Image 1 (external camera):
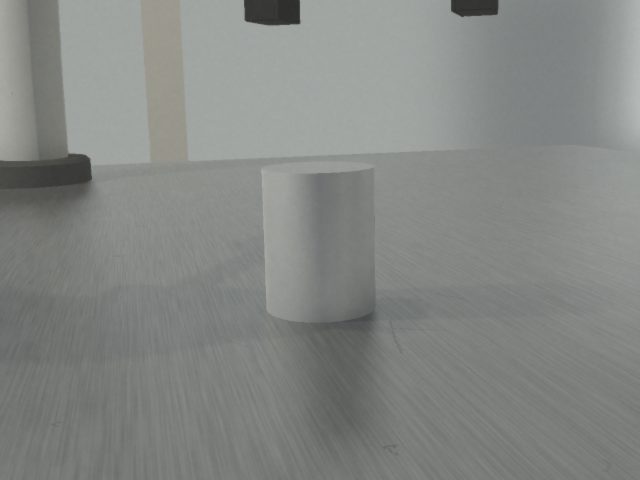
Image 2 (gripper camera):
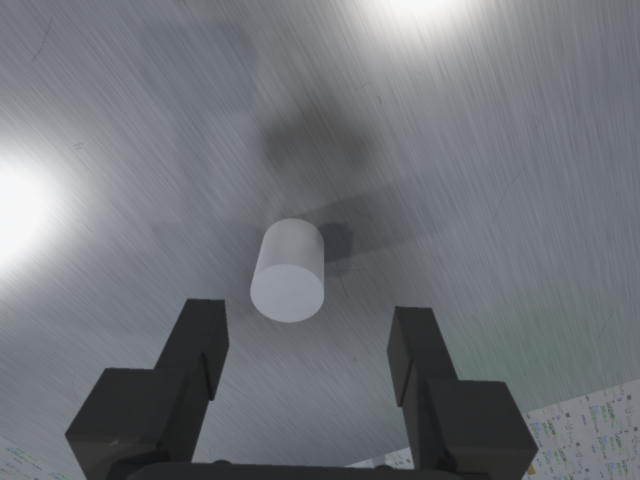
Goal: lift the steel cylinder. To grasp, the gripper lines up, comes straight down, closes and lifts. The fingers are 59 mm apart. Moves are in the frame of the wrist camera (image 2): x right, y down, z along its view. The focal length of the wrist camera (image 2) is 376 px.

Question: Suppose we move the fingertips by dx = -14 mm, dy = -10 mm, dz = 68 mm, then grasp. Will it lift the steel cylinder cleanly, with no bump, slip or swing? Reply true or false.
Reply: true

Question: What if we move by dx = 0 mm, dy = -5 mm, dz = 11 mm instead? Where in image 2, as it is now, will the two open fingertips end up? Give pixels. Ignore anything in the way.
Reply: (234, 304) and (385, 309)

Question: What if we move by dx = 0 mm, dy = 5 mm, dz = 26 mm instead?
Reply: (242, 321) and (379, 326)

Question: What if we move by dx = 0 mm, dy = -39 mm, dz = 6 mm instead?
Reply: (231, 215) and (387, 221)

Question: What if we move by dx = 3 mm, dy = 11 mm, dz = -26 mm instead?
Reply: (216, 380) and (418, 387)

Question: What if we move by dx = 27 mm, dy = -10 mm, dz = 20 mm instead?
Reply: (304, 286) and (445, 292)

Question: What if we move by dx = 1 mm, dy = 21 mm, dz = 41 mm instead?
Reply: (251, 348) and (377, 353)

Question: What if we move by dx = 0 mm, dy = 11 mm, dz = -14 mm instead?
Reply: (216, 368) and (398, 374)
